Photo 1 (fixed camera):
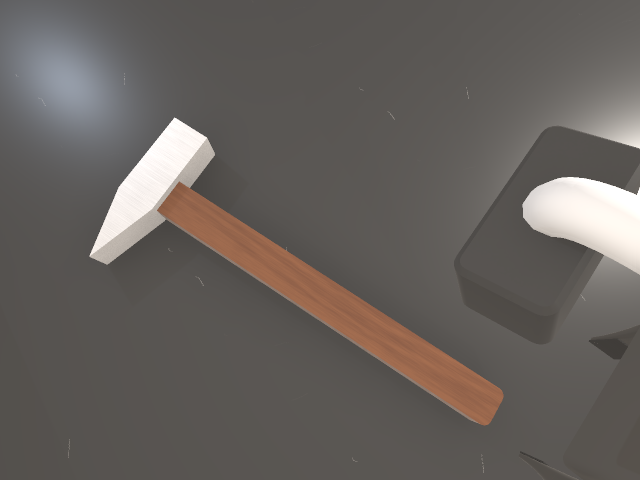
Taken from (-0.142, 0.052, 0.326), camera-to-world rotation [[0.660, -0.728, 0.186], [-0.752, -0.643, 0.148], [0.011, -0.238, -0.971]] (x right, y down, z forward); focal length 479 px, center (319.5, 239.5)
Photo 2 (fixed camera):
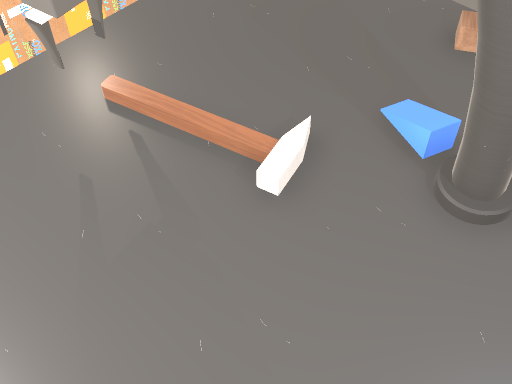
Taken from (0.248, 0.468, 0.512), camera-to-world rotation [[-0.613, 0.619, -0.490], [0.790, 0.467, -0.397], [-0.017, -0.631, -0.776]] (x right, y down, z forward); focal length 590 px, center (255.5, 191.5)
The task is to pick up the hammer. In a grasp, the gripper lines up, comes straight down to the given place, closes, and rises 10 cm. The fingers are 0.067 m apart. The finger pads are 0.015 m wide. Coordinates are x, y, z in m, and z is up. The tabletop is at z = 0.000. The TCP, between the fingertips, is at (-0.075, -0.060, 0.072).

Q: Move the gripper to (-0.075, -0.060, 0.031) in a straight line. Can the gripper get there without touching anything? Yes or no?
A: Yes
